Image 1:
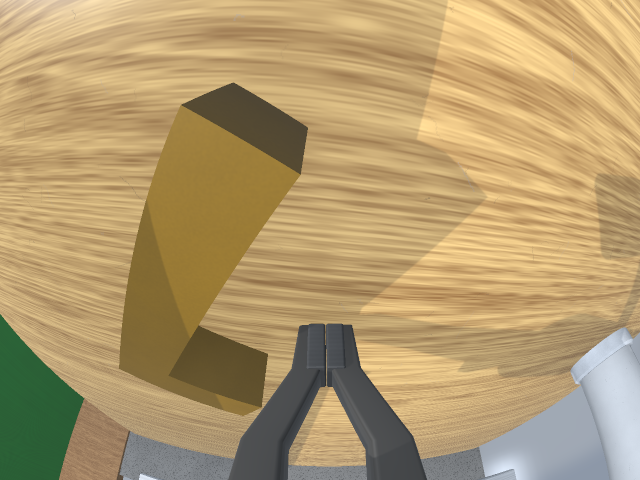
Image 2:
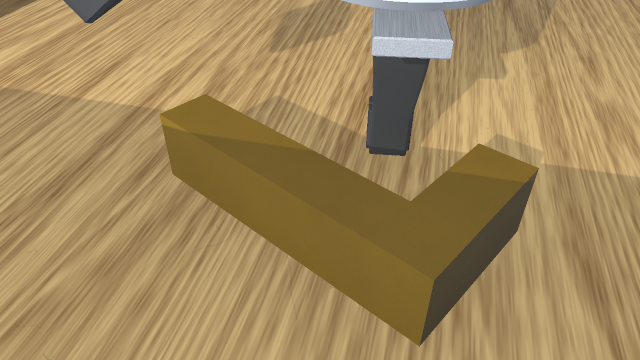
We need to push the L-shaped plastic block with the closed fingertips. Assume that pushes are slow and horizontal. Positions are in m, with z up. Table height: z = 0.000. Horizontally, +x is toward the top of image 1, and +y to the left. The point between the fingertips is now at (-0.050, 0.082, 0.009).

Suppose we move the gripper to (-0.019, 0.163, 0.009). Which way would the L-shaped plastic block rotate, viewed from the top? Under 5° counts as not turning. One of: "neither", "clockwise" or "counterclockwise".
counterclockwise
